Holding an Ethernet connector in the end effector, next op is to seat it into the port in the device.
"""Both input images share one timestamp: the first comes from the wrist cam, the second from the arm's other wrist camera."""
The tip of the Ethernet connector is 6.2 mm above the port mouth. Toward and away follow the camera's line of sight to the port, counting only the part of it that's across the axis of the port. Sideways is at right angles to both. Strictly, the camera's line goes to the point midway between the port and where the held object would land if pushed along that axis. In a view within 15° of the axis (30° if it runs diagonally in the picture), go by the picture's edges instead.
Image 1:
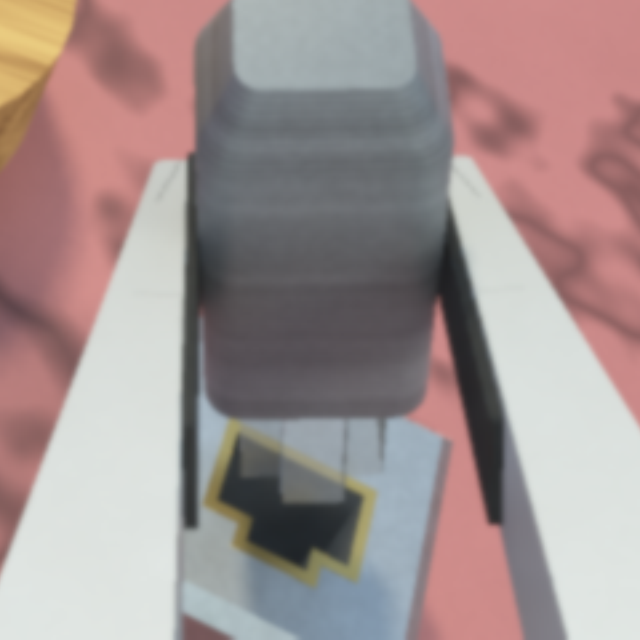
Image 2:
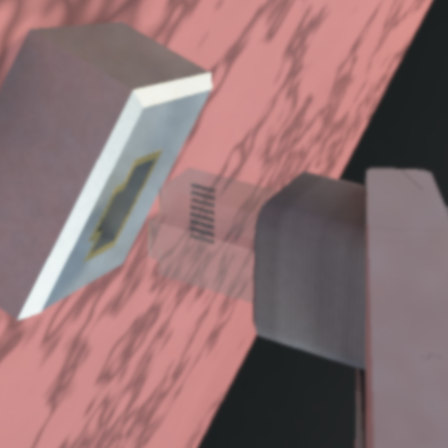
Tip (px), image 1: [309, 439]
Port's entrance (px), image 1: [291, 498]
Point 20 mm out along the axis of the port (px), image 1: [383, 358]
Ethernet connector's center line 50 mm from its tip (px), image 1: [322, 56]
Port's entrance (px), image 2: [124, 204]
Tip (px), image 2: [173, 219]
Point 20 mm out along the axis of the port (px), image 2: [261, 288]
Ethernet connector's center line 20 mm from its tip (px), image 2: [317, 261]
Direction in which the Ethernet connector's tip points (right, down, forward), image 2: [-0.89, -0.13, 0.43]
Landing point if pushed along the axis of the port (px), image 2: [132, 194]
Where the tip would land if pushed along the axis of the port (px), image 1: [282, 480]
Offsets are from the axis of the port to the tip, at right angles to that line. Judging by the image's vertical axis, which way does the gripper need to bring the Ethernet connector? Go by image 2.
Down
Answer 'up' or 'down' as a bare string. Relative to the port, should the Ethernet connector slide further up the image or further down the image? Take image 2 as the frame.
down
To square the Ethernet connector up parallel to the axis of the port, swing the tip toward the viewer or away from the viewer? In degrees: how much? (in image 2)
Toward, 18°
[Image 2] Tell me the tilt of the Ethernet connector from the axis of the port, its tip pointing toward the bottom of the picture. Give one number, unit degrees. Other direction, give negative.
13
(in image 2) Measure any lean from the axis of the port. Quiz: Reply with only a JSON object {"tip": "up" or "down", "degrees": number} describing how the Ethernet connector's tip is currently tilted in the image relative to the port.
{"tip": "down", "degrees": 13}
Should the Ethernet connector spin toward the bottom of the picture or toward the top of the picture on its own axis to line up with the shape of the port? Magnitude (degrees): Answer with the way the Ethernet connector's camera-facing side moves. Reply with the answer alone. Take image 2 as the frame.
Up, 18°
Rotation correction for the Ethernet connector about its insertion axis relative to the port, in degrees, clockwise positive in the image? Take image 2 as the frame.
+18
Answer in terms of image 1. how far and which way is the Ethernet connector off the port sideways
1 mm left
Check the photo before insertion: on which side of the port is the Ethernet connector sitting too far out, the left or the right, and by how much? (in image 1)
The left, 1 mm
